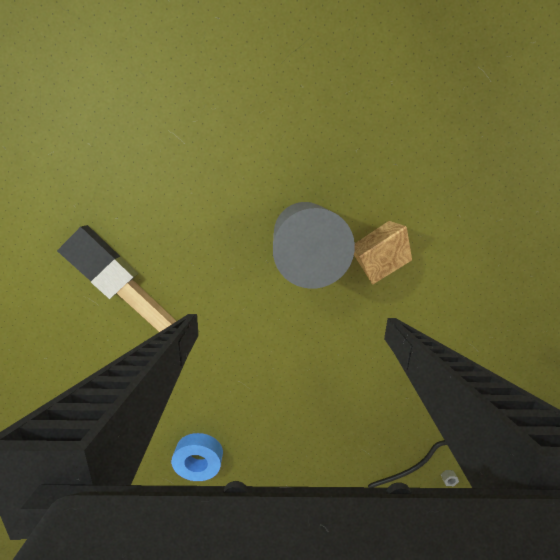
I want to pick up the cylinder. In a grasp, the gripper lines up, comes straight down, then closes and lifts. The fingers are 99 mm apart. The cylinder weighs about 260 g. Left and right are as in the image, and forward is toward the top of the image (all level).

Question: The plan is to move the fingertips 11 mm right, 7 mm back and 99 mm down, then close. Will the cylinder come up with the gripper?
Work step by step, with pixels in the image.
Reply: Open fingertips: [241, 278] and [355, 280]
Their height above the table: 75 mm
Way in: clear.
The fingers overlap it by 9 mm from their tips.
They meet a corner or a slope.
That's too steep for friction to hold.
Answer: No

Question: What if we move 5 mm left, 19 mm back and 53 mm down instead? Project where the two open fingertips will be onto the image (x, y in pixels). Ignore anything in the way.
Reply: [212, 314] and [349, 317]

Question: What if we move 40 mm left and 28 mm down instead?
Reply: [143, 304] and [304, 307]
